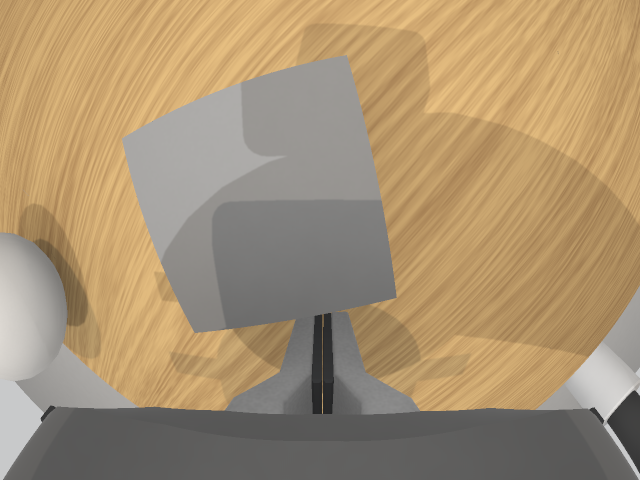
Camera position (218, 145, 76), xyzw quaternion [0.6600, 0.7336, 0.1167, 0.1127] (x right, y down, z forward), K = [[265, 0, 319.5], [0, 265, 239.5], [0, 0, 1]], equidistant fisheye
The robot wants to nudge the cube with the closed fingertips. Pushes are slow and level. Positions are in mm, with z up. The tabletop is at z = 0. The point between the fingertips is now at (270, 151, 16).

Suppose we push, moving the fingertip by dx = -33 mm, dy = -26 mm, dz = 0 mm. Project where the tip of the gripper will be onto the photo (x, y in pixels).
(233, 227)

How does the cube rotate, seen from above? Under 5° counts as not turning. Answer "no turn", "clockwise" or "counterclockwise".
clockwise
